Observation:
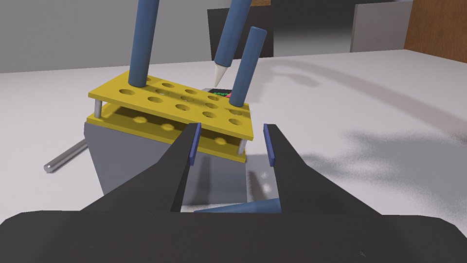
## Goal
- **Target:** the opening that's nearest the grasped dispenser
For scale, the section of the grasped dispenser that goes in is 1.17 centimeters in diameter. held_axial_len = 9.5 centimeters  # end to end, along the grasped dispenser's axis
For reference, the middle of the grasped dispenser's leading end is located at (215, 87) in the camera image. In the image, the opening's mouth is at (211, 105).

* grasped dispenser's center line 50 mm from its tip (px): (232, 30)
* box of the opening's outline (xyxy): [205, 102, 218, 108]
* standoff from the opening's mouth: 17.0 mm
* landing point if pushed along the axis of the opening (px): (210, 104)
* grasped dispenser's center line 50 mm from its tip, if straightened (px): (230, 30)
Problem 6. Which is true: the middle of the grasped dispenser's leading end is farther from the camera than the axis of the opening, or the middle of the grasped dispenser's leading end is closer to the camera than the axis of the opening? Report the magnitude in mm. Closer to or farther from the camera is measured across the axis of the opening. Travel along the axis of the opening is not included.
Unclear from this view: somewhere between 0.0 mm and 12.0 mm farther. I'd look again from closer, or from another side.
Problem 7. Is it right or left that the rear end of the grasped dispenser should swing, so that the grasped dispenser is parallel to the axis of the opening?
left
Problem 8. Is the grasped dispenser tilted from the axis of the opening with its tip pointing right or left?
left
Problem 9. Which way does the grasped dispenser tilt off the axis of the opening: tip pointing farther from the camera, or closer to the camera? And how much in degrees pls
0°
